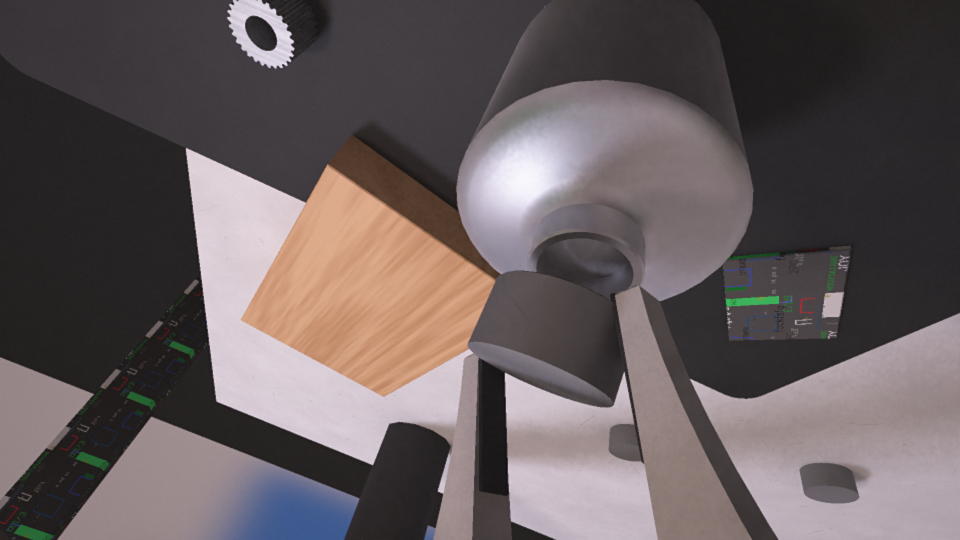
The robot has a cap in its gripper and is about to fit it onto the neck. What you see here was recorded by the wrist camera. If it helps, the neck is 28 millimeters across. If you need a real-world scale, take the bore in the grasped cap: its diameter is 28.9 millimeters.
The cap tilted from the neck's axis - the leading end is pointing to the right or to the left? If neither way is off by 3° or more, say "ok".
Right
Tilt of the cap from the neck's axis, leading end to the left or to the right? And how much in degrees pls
Right, 11.0°
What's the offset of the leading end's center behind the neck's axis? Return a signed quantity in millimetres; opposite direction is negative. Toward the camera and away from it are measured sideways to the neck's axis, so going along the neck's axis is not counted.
-3.6
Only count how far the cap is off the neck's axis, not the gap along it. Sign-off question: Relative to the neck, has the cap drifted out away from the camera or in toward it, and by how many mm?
In toward the camera, 3.6 mm
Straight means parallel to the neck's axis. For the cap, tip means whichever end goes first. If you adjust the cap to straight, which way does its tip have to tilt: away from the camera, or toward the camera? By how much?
Away from the camera, 19.2 degrees
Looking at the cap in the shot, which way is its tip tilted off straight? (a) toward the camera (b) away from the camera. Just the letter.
a
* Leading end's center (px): [563, 306]
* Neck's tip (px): [583, 273]
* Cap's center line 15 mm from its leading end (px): [539, 371]
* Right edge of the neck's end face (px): [641, 281]
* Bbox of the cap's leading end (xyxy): [497, 270, 636, 338]
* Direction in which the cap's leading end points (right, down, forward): [0.40, -0.86, 0.32]
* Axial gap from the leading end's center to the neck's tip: 14.0 mm
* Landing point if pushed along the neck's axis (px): [571, 261]
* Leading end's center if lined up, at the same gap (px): [577, 319]
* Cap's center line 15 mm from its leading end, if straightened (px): [553, 366]
